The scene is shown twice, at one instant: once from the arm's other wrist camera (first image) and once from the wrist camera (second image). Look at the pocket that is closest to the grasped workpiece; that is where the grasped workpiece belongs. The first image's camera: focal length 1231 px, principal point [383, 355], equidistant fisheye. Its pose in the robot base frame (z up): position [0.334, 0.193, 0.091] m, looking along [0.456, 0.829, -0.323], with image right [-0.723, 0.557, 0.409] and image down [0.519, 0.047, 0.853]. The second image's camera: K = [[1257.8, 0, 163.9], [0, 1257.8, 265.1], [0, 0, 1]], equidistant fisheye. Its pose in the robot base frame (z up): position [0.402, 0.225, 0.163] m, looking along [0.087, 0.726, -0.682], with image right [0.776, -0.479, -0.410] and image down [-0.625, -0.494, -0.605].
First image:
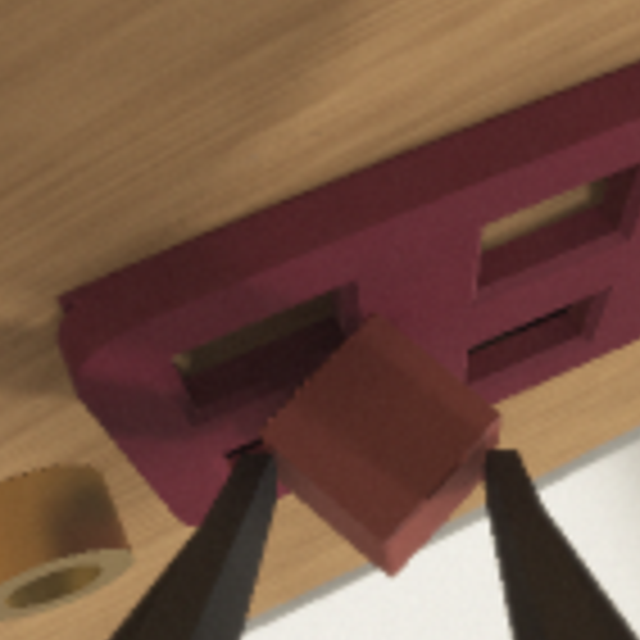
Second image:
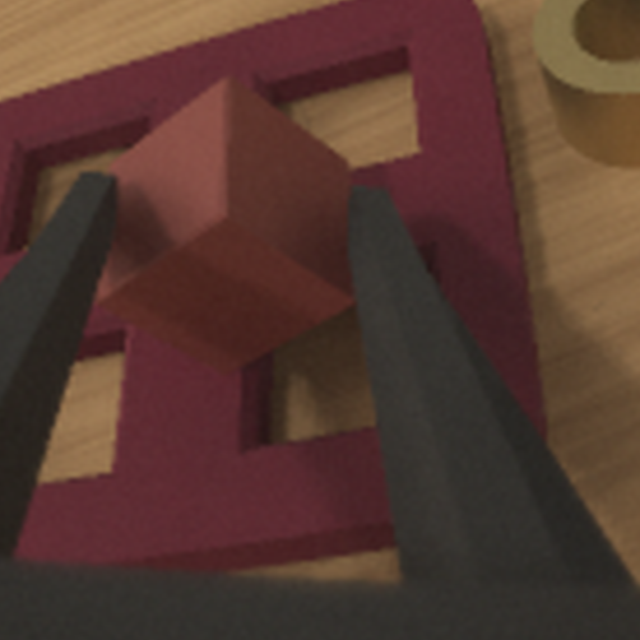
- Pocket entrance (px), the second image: [340, 345]
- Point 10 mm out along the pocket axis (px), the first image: [293, 417]

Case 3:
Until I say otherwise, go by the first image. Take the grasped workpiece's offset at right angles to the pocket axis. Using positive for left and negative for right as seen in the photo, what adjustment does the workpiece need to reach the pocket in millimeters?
+5 mm
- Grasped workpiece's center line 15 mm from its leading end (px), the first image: [393, 459]
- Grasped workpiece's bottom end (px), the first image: [322, 398]

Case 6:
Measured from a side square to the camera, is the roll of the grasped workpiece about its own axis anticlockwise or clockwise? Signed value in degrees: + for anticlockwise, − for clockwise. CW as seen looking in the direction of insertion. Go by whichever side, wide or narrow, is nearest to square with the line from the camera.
-11
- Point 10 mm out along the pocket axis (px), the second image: [318, 304]
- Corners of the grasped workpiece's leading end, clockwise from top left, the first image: [371, 313], [378, 371], [278, 476], [258, 430]
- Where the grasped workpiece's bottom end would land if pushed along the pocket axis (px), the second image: [303, 292]
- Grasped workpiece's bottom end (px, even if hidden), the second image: [290, 270]
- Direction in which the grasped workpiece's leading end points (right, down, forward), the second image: [0.75, 0.44, 0.50]

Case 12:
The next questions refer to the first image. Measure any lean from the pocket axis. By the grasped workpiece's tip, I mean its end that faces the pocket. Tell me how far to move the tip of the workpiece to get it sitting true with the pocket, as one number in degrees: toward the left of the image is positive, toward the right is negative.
-24°

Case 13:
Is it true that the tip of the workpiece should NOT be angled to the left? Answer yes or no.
yes

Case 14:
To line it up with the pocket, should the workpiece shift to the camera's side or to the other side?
the camera's side

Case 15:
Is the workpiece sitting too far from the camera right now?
Yes
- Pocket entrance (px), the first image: [268, 359]

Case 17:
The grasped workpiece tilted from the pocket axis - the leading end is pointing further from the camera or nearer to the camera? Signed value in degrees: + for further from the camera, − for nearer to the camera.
1

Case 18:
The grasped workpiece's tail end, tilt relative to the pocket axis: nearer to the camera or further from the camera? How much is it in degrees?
1° nearer
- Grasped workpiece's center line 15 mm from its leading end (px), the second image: [216, 222]
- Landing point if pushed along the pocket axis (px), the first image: [309, 368]

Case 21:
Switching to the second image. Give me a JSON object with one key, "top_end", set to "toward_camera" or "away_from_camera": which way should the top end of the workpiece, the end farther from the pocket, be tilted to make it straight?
{"top_end": "toward_camera"}

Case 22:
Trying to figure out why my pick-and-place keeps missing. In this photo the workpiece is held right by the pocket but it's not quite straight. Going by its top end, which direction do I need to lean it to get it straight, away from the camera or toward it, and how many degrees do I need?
Toward the camera, 8°
